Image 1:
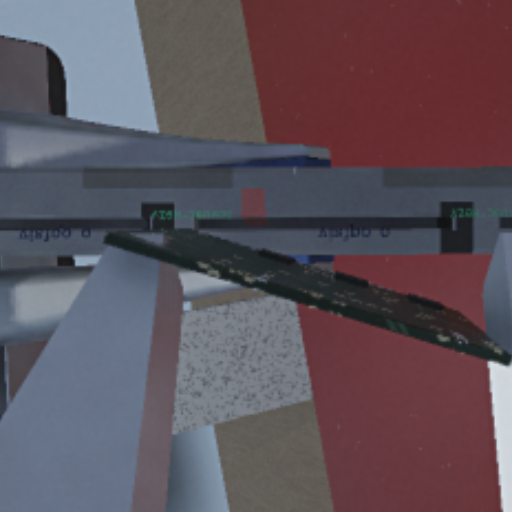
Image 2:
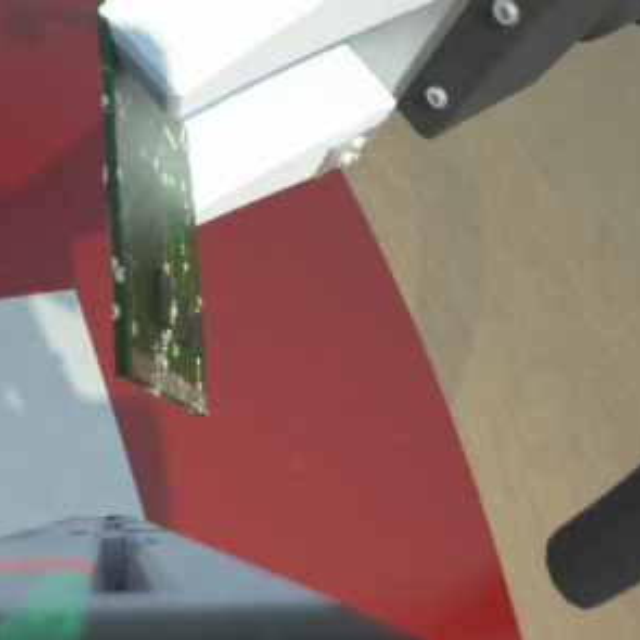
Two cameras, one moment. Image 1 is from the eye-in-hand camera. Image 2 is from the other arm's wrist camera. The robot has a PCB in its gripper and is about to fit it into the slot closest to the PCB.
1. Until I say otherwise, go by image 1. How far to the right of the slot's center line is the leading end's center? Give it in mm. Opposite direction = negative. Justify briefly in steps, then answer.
Leading end at (322, 273), slot at (325, 223)
Gap along the axis ≈ 18.7 mm
Pushed straight in, it lands at (323, 268)
Its miss has a component of 1.4 px left
Scale that way ≈ 4.57 px/mm
Offset = 1.4 / 4.57 = 0.3 mm
Answer: -0.3

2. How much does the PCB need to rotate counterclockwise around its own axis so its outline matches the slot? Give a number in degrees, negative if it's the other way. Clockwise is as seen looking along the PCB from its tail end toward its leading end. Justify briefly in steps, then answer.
Across its leading end, its midline runs from (193, 233) to (452, 312)
Matched to the slot, that would run from (187, 273) to (458, 272)
So it's rolled about 17° clockwise
Answer: 17

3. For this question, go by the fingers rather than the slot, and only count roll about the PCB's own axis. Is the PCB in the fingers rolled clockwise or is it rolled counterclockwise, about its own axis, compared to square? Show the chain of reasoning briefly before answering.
Across its leading end, its midline runs from (193, 233) to (452, 312)
Square in the fingers, that would run from (187, 273) to (458, 272)
So it's rolled about 17° clockwise
Answer: Clockwise

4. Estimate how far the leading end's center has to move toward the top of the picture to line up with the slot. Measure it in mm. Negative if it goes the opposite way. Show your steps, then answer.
Leading end at (322, 273), slot at (325, 223)
Gap along the axis ≈ 18.7 mm
Pushed straight in, it lands at (323, 268)
Its miss has a component of 44.8 px toward the bottom of the picture
Scale that way ≈ 4.6 px/mm
Offset = 44.8 / 4.6 = 9.7 mm
Answer: 9.7

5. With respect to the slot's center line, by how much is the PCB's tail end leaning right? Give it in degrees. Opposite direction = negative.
-1

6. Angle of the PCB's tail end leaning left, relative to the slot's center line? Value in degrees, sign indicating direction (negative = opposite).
1
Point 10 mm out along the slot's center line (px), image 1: (324, 223)
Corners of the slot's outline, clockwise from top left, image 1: (196, 217), (453, 217), (452, 228), (197, 229)
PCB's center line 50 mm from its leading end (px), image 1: (311, 294)
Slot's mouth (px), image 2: (112, 523)
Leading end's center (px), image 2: (171, 400)
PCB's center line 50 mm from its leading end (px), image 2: (154, 109)
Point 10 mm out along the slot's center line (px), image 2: (109, 458)
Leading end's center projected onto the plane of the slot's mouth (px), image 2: (175, 521)
